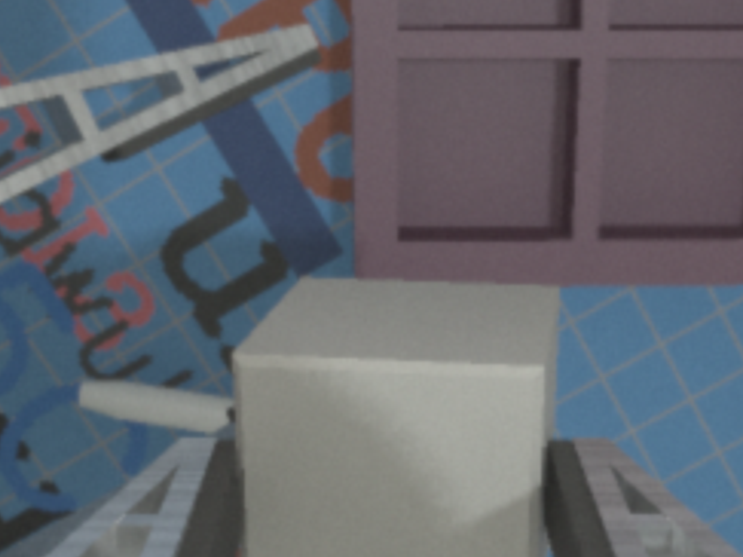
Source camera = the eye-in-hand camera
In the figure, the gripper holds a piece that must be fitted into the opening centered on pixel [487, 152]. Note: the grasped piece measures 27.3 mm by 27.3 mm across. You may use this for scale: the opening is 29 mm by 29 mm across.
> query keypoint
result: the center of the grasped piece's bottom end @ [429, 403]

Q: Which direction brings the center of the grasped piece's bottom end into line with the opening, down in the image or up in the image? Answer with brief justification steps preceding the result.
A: Leading end at [429, 403], opening at [487, 152]
Gap along the axis ≈ 88.5 mm
Pushed straight in, it lands at [396, 239]
Its miss has a component of 86.4 px down in the image
Scale that way ≈ 6.19 px/mm
Offset = 86.4 / 6.19 = 14.0 mm
So: Up
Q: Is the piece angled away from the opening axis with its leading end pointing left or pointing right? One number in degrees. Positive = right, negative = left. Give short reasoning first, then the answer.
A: Leading end at [429, 403]
30 mm back along its center line: [388, 503]
If it were straight, that would be at [449, 505]
The difference has a component of 61.4 px left
At about 11.09 px/mm, that's 61.4 / 11.09 = 5.5 mm
Its rear end leans asin(5.5 / 30) = 11° that way, so its leading end points right
So: 11
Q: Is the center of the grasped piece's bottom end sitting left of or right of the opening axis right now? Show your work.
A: Leading end at [429, 403], opening at [487, 152]
Gap along the axis ≈ 88.5 mm
Pushed straight in, it lands at [396, 239]
Its miss has a component of 89.8 px left
Scale that way ≈ 6.14 px/mm
Offset = 89.8 / 6.14 = 14.6 mm
So: Left
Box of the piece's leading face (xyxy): [311, 283, 551, 519]
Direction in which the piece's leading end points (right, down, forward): [0.15, -0.36, 0.92]
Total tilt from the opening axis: 11°
